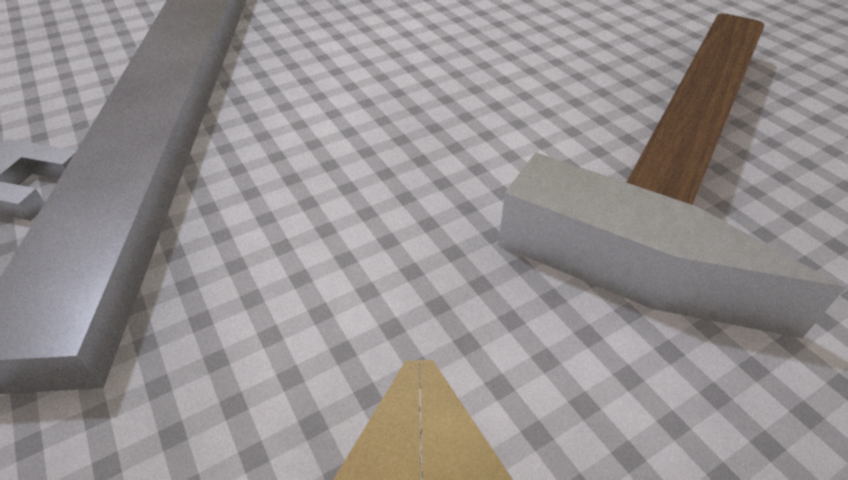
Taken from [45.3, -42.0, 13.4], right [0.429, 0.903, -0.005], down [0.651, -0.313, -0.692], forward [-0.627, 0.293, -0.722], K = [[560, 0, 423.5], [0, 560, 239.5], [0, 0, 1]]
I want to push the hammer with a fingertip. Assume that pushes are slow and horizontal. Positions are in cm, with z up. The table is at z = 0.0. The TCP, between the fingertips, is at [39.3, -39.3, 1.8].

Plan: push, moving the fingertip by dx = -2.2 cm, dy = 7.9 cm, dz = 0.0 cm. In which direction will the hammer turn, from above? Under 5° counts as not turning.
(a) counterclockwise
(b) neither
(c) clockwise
b

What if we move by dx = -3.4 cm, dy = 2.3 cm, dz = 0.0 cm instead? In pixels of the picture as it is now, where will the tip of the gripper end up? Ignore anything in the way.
[441, 253]

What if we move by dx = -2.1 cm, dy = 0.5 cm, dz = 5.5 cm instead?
[391, 132]

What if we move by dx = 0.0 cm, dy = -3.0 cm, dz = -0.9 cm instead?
[297, 455]

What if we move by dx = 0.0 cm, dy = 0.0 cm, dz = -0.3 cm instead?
[419, 389]
